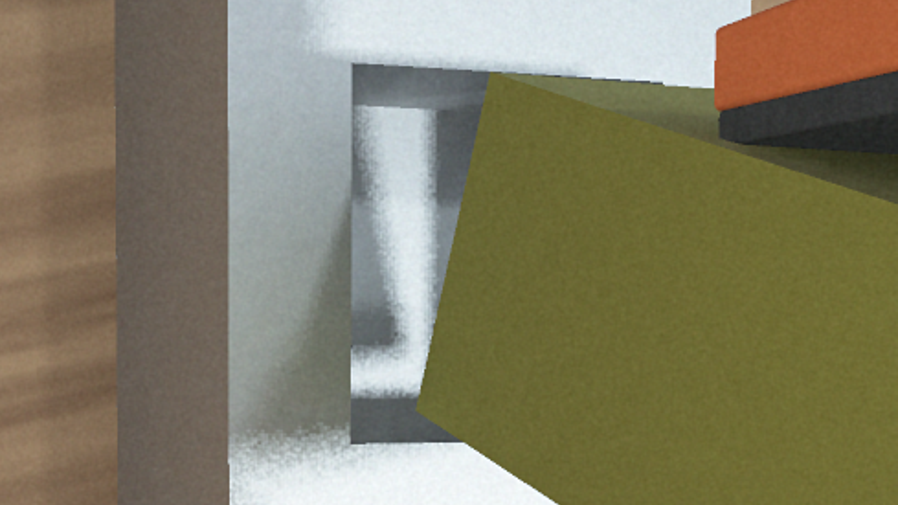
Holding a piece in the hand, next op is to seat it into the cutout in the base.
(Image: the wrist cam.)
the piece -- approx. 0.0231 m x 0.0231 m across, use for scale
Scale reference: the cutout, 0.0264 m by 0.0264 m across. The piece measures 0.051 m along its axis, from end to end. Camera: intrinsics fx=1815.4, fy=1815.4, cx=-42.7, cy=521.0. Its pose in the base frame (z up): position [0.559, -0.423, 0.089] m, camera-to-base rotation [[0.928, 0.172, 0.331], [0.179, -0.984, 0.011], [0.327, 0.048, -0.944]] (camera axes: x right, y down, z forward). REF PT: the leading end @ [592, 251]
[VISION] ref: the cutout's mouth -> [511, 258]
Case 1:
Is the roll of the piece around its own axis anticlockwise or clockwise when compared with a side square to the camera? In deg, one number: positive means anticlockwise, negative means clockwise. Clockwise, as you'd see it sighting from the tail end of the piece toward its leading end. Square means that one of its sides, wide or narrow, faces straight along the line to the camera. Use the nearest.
17
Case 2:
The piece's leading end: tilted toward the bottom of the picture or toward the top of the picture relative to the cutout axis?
Up
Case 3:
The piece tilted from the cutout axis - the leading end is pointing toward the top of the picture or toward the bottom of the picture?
Up
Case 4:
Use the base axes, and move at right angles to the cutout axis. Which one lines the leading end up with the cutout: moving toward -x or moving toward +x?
-x
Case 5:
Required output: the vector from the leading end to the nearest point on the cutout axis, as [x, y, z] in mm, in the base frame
[-1.9, -0.3, 0.0]
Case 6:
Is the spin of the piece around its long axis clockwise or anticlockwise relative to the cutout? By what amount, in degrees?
1° clockwise
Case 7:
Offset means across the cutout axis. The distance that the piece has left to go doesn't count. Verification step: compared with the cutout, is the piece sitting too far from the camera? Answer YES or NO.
YES
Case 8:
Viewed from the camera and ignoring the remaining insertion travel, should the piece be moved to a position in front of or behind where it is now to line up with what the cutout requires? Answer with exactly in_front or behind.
in_front
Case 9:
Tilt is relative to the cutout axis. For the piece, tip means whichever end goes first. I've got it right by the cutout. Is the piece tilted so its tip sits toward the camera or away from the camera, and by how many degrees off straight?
Tip away from the camera, 4°
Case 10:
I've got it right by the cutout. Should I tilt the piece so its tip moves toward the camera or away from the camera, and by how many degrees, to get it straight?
Tip toward the camera, 4°
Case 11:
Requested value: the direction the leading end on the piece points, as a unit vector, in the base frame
[-0.05, 0.35, -0.94]
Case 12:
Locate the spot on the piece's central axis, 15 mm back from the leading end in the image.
[738, 315]
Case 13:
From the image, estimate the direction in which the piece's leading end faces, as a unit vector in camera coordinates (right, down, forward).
[-0.30, -0.39, 0.87]
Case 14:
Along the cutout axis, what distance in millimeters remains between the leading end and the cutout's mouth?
6 mm
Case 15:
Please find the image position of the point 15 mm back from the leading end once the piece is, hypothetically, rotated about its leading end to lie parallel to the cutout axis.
[753, 228]
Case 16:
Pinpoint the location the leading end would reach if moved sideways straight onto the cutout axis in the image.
[569, 249]
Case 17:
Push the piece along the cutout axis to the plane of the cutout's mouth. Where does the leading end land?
[534, 259]
